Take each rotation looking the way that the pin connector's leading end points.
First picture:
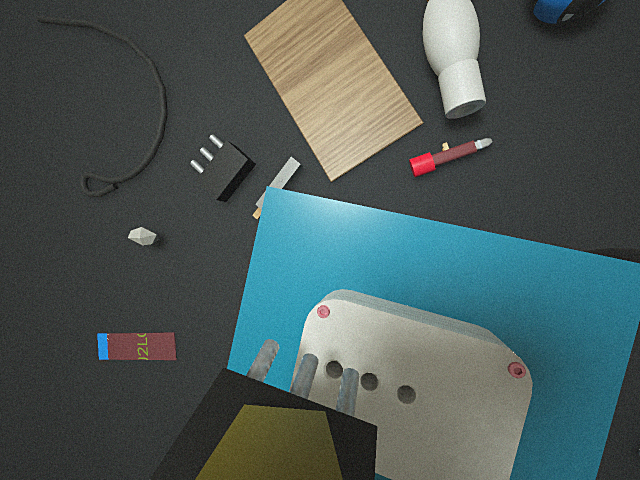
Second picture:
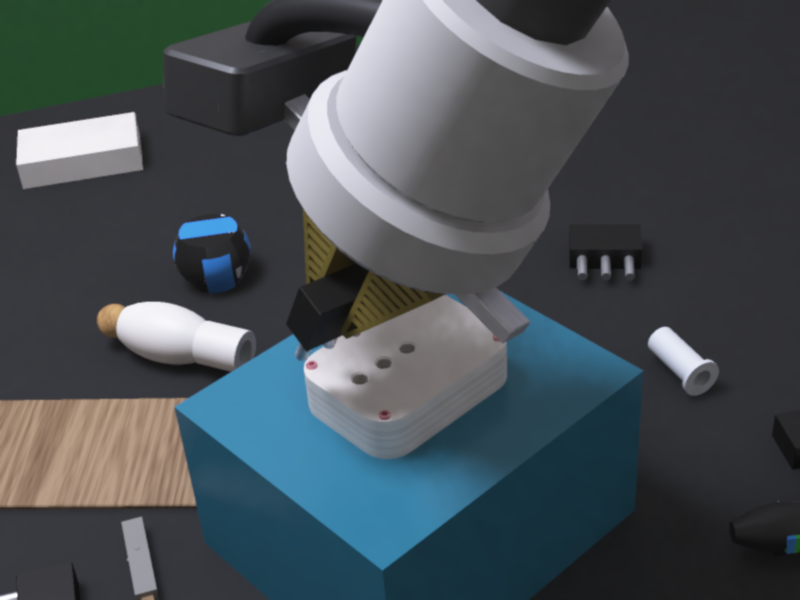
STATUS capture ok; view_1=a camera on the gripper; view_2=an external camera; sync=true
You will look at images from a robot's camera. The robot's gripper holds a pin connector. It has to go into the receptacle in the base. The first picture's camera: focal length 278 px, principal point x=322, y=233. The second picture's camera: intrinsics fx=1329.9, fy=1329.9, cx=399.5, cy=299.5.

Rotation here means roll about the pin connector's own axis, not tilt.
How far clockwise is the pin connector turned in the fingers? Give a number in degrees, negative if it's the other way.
7
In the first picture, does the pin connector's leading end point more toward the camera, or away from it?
Away
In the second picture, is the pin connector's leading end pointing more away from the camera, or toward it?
Away
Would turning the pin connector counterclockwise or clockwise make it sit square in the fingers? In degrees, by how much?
Counterclockwise, 7°
